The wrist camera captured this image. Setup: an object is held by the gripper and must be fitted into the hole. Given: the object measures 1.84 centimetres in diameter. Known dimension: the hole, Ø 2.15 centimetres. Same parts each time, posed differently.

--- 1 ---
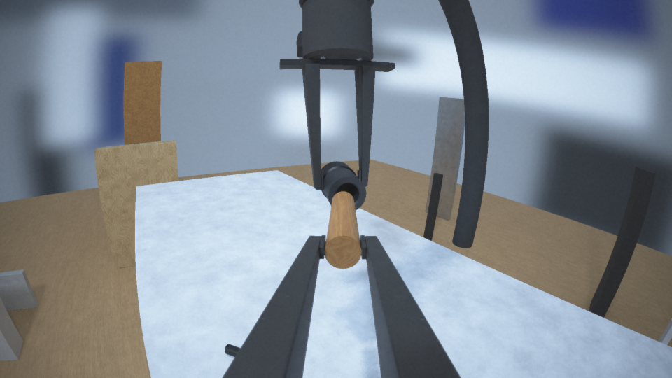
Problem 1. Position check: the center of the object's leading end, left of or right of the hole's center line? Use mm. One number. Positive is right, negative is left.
-7.6
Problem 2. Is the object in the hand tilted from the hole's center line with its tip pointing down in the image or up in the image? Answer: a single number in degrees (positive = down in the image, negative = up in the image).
7.7

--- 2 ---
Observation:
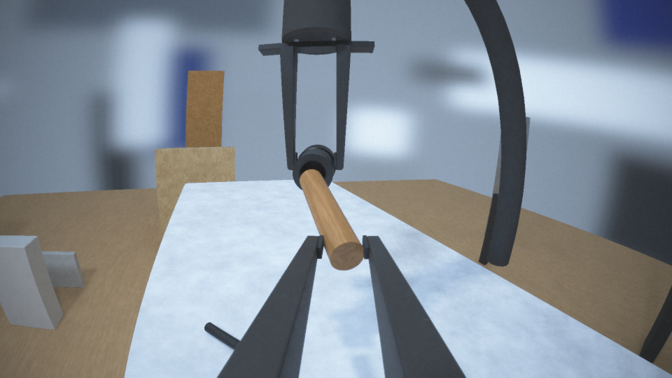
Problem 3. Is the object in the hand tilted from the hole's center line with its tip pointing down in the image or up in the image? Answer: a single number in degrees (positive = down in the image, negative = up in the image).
-9.0

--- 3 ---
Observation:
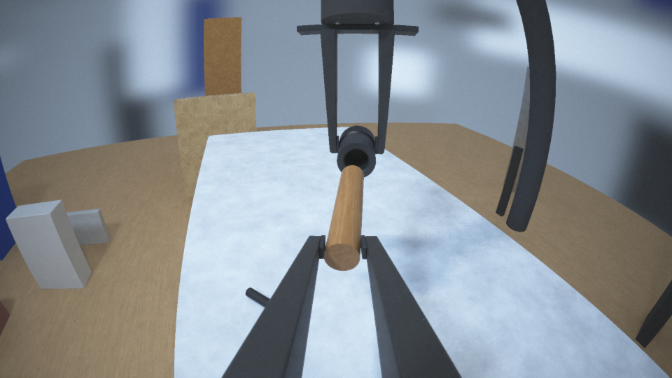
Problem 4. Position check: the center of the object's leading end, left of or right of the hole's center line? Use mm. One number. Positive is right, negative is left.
-2.4
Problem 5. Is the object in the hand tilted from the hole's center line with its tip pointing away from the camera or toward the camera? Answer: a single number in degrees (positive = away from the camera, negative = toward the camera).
1.2

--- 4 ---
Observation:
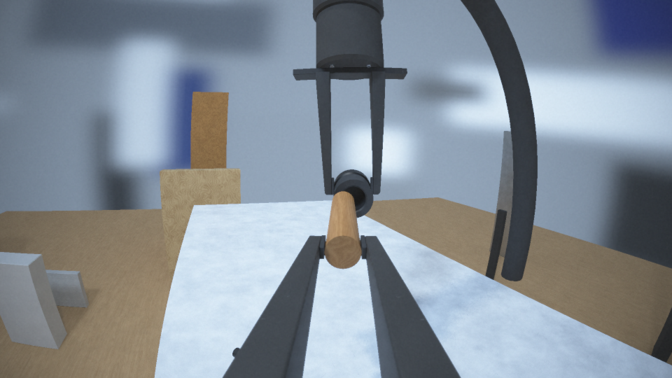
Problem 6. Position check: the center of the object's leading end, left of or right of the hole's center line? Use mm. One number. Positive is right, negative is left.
-8.8
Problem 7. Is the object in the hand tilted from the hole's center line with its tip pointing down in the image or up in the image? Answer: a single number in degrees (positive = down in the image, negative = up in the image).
0.0

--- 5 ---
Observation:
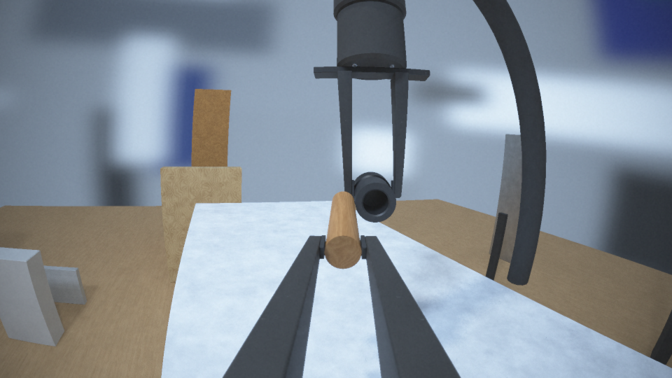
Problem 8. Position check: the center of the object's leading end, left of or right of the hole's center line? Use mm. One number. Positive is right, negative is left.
-26.5
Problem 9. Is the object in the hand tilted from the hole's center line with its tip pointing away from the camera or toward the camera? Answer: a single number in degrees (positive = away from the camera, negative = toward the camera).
0.0

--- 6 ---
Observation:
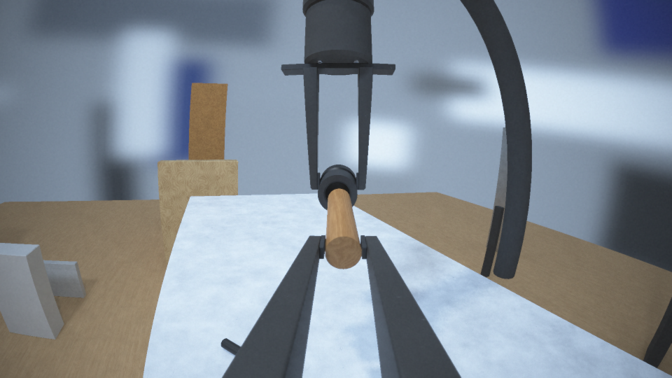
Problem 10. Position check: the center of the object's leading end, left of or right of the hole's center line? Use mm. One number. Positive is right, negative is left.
1.5
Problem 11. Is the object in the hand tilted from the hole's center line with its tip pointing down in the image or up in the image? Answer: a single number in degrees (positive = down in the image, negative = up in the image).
0.0

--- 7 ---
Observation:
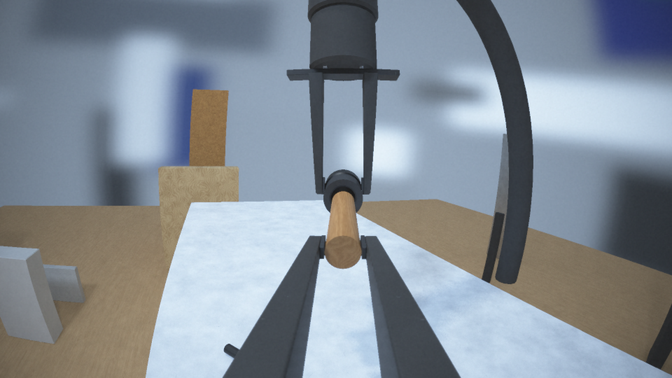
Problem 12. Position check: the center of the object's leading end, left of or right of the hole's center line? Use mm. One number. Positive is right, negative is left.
0.0
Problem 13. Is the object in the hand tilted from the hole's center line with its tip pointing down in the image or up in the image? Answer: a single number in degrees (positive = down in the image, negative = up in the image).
0.0

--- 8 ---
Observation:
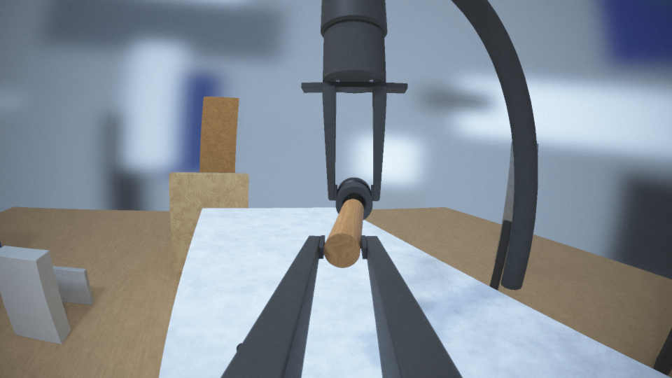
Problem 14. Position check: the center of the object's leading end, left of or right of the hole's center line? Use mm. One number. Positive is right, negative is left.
-1.3
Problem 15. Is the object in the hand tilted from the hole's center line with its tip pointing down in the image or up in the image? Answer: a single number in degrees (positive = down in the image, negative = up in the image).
2.7
